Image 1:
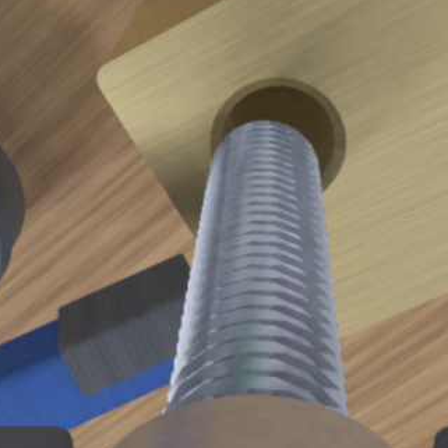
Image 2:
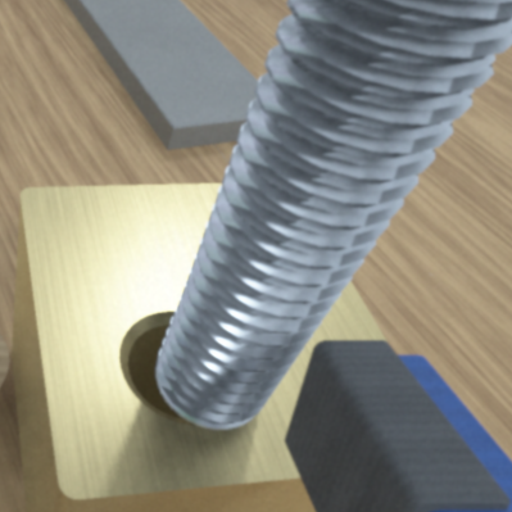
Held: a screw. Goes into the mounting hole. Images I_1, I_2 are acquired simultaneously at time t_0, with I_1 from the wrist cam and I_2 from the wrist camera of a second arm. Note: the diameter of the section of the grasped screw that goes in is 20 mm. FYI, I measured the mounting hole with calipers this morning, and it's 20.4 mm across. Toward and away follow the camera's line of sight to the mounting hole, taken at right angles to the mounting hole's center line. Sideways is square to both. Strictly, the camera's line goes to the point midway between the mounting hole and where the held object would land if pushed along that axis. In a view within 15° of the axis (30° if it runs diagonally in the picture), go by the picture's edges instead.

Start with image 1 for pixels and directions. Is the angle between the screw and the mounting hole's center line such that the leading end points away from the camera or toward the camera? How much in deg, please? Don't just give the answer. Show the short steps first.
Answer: If it were straight, the screw would be seen about 22° from end-on
It's seen about 21° from end-on
Its back end leans 22 - 21 = 1° toward the camera, so its leading end points away from the camera
Final answer: Away, 1 degree

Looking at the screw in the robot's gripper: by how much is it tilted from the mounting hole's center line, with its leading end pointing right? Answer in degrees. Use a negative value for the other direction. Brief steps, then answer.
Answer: Leading end at (265,171)
50 mm back along its center line: (261,308)
If it were straight, that would be at (259,316)
The difference has a component of 1.5 px right
At about 7.61 px/mm, that's 1.5 / 7.61 = 0.2 mm
Its back end leans asin(0.2 / 50) = 0° that way
Final answer: 0

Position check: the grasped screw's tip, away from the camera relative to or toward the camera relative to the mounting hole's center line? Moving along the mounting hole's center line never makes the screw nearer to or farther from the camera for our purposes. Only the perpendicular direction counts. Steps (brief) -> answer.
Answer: Image 1: leading end at (265,171), mounting hole at (278,145)
Image 2: leading end at (208,381), mounting hole at (184,363)
Let g be the gap along the axis, d the offset away from image 1's camera, and s the offset to the right in image 1
s ≈ -2.2 mm
In image 1 it looks 4.6 mm out along the axis: 0.35 g + 0.94 d + 0.02 s = 4.6
In image 2 it looks -1.0 mm out along the axis: 0.59 g + 0.11 d + 0.8 s = -1.0
Solving: g = 0.4 mm, d = 4.8 mm
Final answer: Away
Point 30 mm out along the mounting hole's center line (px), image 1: (277,217)
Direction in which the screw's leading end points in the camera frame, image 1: [0.00, -0.51, 0.86]
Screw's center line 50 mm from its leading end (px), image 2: (322,156)
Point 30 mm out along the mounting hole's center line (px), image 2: (237,253)
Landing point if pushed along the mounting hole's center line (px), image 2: (207,382)
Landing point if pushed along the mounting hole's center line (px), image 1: (265,170)

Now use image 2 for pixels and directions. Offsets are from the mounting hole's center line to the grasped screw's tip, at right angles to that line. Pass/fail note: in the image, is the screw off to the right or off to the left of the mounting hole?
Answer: Off to the right

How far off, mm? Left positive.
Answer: -5.1 mm
